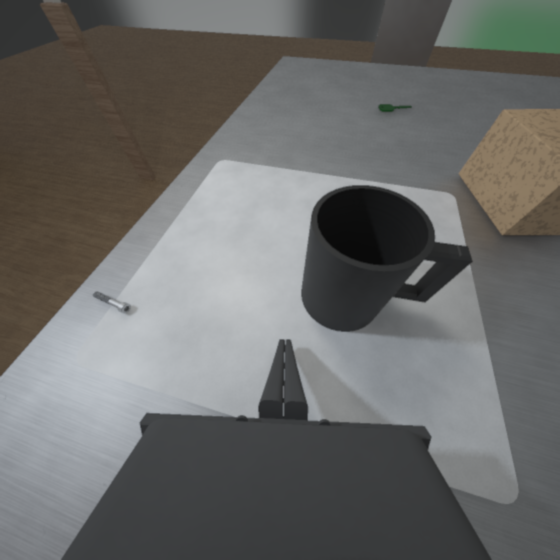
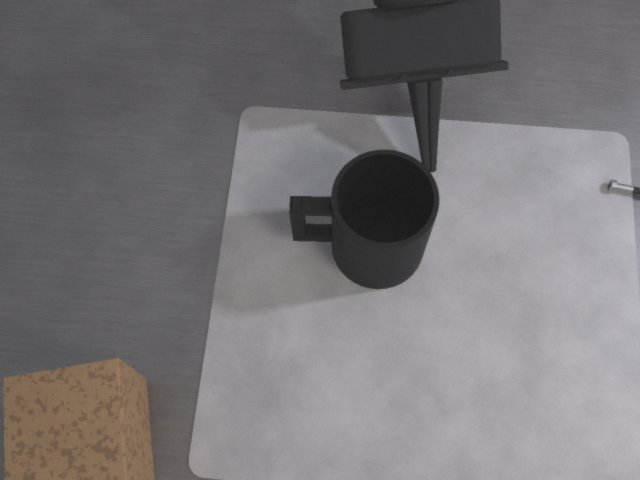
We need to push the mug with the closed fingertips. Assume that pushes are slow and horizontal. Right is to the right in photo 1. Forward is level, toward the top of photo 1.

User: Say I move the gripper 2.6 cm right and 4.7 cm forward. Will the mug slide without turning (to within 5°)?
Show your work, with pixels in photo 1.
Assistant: The push goes from [285, 342] to [315, 288].
In photo 1, it goes mostly up.
The center of mass is at [358, 271]. Projected to the push's height, it's at [350, 288].
The push's line passes left of the center of mass.
Pushing up, left of the center of mass, turns it clockwise.
Answer: No.

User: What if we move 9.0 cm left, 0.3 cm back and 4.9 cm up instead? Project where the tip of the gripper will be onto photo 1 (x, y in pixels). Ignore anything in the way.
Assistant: [123, 321]
